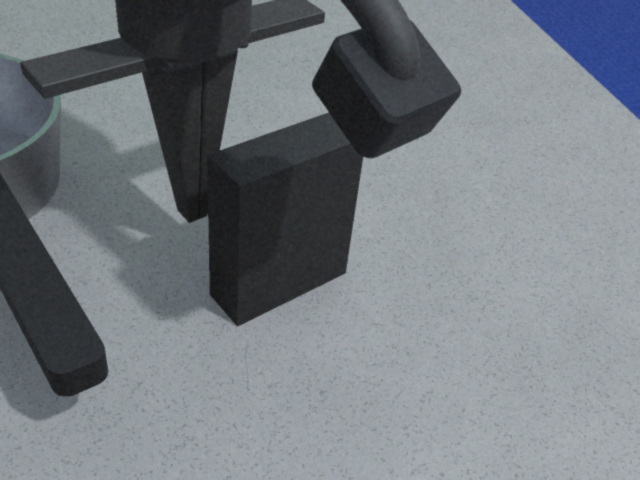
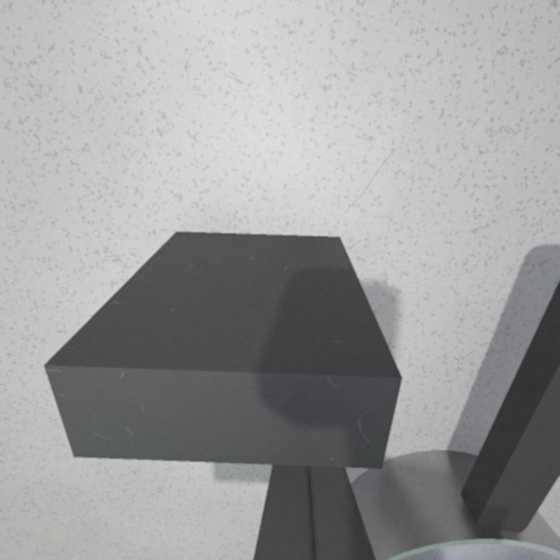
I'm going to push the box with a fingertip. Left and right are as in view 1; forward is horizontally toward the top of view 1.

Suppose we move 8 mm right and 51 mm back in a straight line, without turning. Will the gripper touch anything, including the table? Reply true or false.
true
